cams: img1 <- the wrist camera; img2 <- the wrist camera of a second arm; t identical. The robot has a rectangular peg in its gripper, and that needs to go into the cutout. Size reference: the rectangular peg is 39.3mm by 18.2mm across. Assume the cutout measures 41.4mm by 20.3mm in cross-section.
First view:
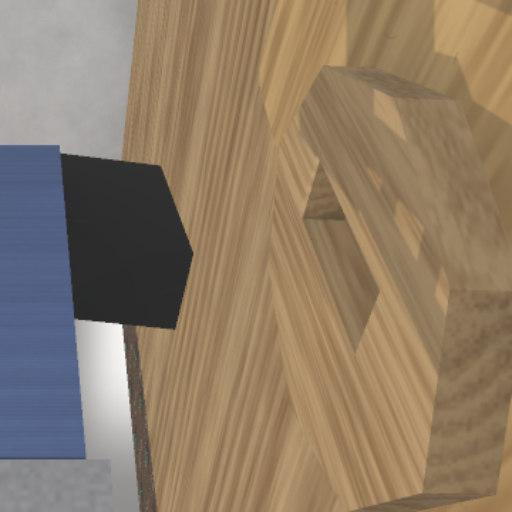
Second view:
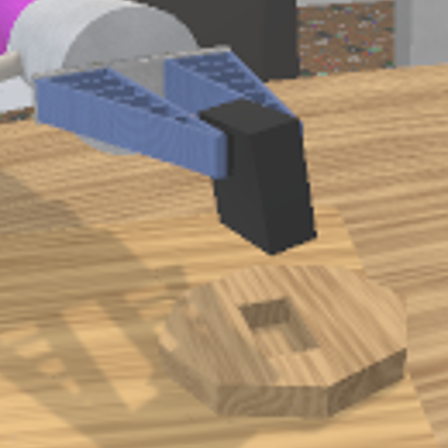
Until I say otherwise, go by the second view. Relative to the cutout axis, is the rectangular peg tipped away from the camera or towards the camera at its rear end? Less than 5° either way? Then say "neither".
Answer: neither

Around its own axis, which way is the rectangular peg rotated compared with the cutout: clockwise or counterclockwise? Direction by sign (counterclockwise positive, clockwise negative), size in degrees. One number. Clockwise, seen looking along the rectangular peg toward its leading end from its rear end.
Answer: +13.8

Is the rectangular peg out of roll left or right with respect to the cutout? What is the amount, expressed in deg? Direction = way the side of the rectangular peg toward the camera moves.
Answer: right, 13.8°

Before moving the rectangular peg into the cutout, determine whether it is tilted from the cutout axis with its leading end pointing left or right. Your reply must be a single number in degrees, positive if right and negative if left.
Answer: +6.1

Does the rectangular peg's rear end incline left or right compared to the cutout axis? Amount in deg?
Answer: left, 6.1°
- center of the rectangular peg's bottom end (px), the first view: (167, 239)
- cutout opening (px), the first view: (333, 249)
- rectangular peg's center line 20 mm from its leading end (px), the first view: (80, 229)
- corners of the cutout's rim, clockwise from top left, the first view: (316, 158), (377, 290), (351, 355), (299, 218)
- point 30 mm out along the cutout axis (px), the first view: (204, 245)
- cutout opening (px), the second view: (277, 324)
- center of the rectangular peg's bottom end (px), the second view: (266, 229)
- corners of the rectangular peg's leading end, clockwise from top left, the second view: (219, 222), (262, 206), (317, 238), (271, 256)
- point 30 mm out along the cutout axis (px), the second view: (273, 252)
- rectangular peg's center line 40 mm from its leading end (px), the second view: (247, 123)
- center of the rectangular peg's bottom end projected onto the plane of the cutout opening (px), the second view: (271, 324)
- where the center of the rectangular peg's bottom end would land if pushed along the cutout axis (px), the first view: (336, 245)
